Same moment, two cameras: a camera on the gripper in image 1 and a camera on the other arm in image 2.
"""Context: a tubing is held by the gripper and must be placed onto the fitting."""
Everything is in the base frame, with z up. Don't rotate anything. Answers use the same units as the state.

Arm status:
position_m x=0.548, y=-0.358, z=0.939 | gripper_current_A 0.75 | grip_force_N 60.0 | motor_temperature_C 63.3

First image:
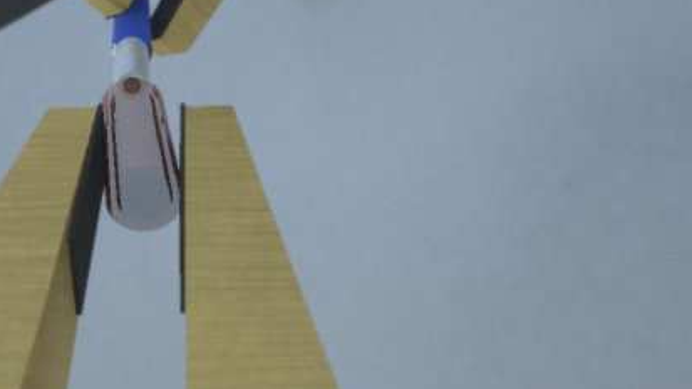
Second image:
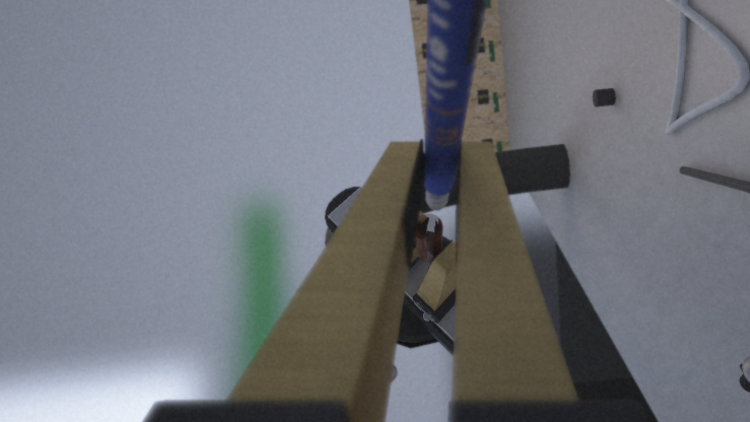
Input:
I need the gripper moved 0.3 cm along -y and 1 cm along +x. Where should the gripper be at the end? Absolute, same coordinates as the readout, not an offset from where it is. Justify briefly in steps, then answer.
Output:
Now at x=0.548, y=-0.358, z=0.939
Move by x=0.010, y=-0.003, z=0.000
x: 0.548 + 0.010 = 0.558
y: -0.358 - 0.003 = -0.361
z: 0.939 + 0.000 = 0.939
Final answer: x=0.558, y=-0.361, z=0.939

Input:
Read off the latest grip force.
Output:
60.0 N
